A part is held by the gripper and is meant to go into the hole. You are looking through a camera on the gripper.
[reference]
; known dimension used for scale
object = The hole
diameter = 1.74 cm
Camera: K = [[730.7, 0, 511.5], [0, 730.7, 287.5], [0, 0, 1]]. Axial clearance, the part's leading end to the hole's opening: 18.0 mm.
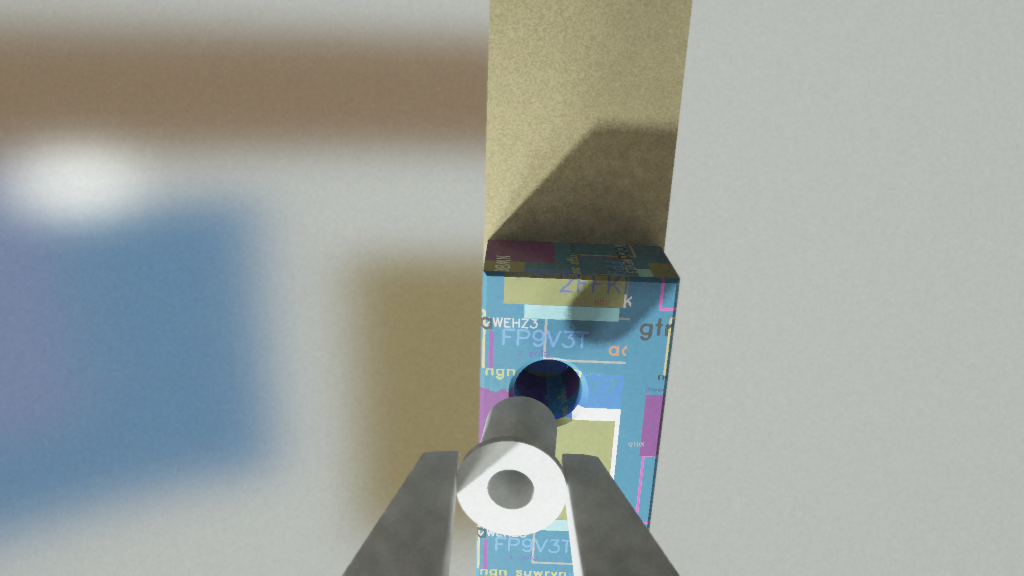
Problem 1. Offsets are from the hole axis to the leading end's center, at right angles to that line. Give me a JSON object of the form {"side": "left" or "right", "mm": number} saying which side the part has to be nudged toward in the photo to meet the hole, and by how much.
{"side": "right", "mm": 6.8}

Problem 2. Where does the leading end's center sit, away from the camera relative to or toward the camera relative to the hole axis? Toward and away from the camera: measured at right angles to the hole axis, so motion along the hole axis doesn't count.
toward

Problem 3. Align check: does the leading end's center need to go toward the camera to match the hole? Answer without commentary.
no

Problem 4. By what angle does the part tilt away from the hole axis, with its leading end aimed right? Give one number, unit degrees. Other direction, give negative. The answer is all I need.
5

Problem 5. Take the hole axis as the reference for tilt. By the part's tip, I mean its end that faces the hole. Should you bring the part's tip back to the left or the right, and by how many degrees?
The left, 5°
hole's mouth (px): (548, 392)
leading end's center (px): (521, 428)
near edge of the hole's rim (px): (547, 361)
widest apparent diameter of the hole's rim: 69 px
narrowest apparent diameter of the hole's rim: 61 px
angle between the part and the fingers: 7°
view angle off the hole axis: 28°
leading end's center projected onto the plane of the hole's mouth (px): (521, 390)
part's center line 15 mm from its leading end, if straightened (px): (521, 465)
